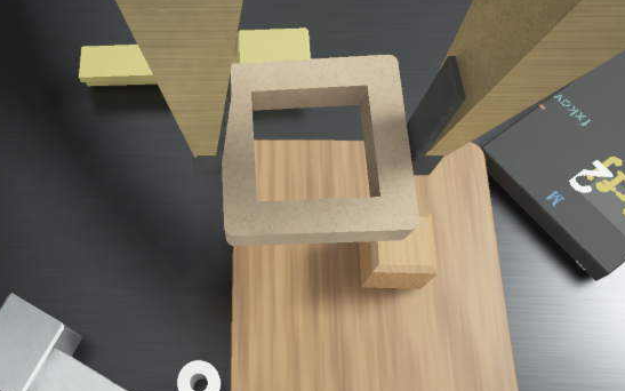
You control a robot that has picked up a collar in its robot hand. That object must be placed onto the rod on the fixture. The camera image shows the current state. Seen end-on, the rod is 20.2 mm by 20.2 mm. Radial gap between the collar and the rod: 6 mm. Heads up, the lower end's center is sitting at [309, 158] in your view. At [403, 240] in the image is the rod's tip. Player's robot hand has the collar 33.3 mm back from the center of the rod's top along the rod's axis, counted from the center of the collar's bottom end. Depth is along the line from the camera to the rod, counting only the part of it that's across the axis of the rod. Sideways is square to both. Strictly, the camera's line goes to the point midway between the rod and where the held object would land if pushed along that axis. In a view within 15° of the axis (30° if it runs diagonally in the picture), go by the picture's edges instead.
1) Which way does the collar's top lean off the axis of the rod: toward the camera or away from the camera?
Toward

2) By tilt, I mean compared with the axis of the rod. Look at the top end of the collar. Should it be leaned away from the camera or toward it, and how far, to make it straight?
Away from the camera, 4.1 degrees

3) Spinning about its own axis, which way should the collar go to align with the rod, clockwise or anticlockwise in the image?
It should go clockwise.

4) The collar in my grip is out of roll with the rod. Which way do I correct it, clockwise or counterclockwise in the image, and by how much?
Clockwise, by 3.2°.

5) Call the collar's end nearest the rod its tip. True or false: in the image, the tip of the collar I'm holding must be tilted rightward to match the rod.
True

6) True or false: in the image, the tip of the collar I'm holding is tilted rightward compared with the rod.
False
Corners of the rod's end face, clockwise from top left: [375, 216], [427, 217], [432, 265], [379, 264]
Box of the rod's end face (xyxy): [375, 216, 432, 265]
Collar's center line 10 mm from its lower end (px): [312, 146]
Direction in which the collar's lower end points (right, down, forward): [0.11, 0.33, 0.94]
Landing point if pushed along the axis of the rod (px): [300, 197]
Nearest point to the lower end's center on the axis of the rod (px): [429, 206]
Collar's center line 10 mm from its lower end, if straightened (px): [312, 144]
